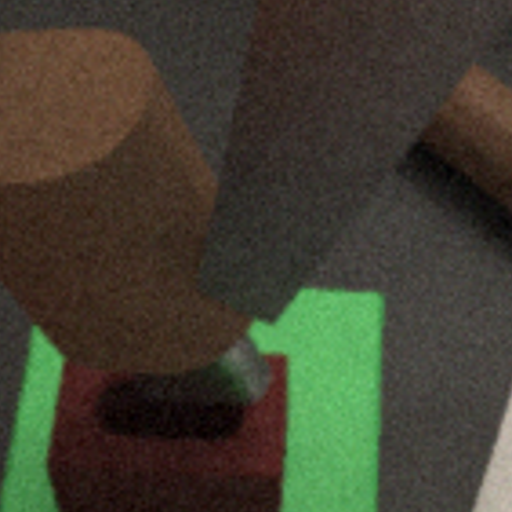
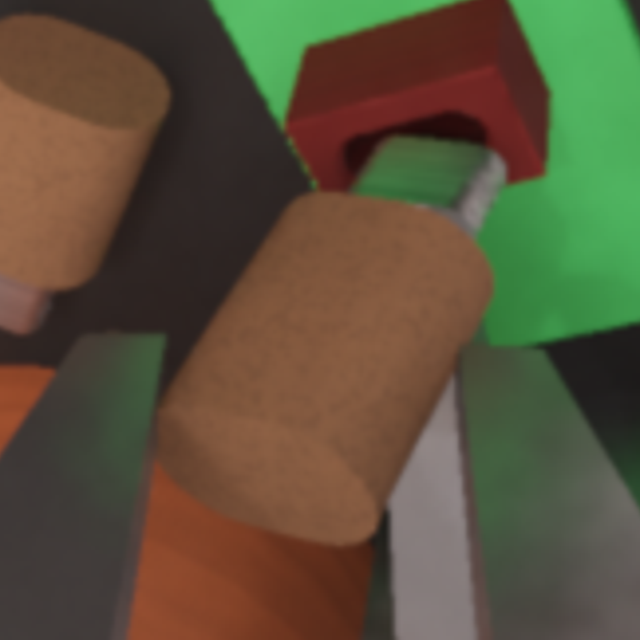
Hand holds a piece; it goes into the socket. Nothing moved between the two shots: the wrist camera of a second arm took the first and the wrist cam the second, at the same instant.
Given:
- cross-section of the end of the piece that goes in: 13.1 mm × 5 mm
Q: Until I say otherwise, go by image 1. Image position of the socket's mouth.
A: (170, 405)
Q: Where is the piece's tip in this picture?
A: (207, 381)
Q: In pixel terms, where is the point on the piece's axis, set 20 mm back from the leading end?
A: (121, 252)
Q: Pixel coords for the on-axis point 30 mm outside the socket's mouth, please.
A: (145, 204)
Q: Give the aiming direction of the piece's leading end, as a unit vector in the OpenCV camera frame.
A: [0.27, 0.53, 0.80]
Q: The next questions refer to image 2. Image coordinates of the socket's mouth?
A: (413, 153)
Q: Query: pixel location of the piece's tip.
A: (442, 160)
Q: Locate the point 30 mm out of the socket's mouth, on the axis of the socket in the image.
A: (375, 378)
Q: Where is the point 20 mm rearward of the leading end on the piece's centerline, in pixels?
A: (352, 313)
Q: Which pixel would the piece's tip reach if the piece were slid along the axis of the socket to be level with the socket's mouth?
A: (445, 137)
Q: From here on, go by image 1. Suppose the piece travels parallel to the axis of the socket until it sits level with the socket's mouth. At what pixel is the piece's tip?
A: (208, 400)
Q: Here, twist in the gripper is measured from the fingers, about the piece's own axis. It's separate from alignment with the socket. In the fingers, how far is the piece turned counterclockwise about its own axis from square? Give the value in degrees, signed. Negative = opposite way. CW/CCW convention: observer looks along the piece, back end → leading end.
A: 17
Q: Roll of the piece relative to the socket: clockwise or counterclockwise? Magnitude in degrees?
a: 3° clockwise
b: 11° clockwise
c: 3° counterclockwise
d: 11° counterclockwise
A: b
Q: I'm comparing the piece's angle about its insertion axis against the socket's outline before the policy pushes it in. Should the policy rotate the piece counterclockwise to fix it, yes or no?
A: Yes.
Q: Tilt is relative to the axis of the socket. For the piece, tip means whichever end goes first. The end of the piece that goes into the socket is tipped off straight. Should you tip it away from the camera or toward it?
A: away
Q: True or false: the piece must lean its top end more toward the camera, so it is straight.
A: True
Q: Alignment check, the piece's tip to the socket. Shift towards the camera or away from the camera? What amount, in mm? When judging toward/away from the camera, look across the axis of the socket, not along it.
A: 0.1 mm towards
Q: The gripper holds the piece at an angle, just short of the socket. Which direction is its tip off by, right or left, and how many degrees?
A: Right, 18 degrees
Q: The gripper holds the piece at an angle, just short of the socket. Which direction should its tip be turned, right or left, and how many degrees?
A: Left, 18 degrees
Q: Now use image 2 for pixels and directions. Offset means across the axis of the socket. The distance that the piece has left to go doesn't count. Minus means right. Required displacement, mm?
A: 2.8 mm
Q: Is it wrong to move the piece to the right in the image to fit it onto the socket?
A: Yes
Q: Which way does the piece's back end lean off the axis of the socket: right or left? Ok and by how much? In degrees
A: 16° left
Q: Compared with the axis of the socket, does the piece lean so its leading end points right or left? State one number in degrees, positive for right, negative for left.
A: 16
